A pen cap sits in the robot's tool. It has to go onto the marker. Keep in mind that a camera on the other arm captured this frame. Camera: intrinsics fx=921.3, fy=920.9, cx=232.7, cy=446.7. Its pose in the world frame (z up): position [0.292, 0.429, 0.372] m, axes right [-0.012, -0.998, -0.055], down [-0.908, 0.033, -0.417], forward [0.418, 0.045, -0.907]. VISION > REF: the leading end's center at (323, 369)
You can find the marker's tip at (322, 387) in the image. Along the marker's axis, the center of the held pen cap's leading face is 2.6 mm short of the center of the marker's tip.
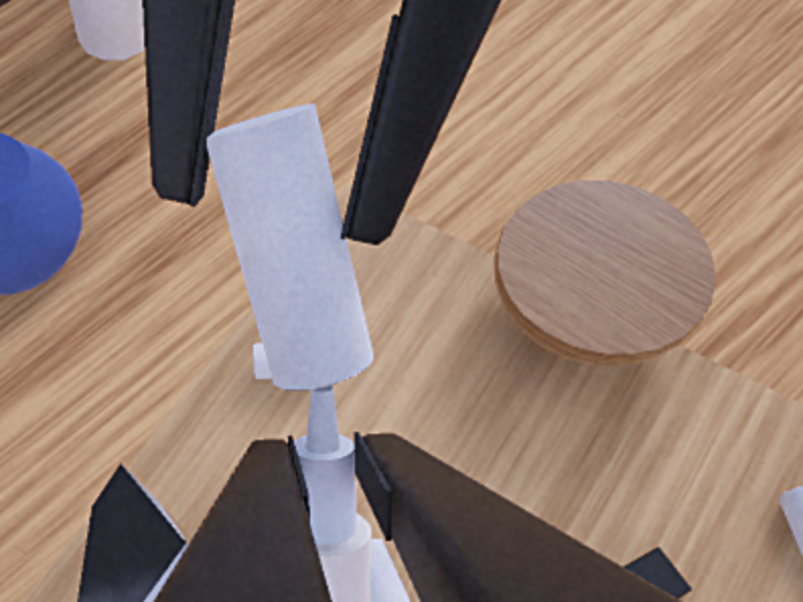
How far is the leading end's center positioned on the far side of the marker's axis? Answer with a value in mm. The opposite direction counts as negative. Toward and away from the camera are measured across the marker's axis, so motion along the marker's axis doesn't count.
2
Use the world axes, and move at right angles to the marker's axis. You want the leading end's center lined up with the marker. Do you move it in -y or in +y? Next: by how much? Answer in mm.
0 mm
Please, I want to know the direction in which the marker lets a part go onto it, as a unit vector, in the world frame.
[-0.63, 0.00, -0.77]
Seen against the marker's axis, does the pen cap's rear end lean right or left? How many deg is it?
Left, 13 deg
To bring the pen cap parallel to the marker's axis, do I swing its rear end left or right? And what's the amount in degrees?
Right, 13 deg
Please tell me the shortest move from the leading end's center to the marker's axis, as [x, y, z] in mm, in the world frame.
[-1.2, 0.2, 1.0]
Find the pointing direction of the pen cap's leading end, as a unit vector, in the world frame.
[-0.65, -0.23, -0.73]
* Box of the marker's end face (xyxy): [311, 383, 333, 392]
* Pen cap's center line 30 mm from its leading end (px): (276, 186)
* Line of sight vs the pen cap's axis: 71 deg
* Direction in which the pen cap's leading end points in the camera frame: [0.27, 0.88, 0.38]
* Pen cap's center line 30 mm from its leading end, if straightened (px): (321, 180)
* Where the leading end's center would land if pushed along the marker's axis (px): (323, 384)
